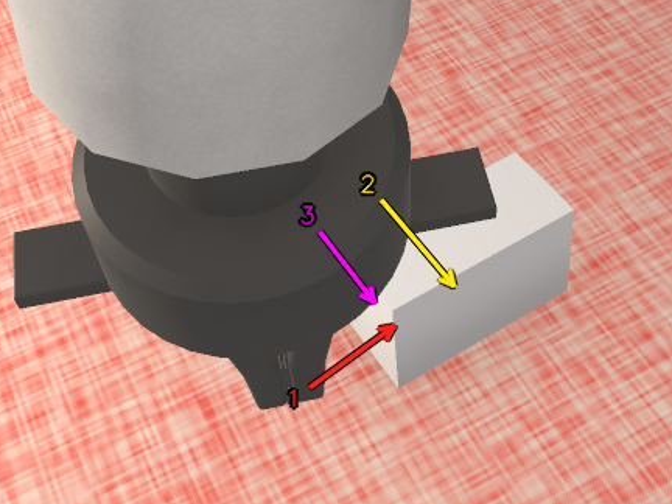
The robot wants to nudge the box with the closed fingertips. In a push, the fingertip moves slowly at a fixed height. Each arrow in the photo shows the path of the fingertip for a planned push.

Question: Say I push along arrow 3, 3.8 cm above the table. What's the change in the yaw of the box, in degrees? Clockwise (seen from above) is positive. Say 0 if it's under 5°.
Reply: -33

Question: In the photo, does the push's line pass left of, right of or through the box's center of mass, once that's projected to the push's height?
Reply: Left of it

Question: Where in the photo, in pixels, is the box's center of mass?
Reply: (458, 267)

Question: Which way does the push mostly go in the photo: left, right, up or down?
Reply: down

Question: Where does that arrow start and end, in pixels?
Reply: From (320, 233) to (373, 301)
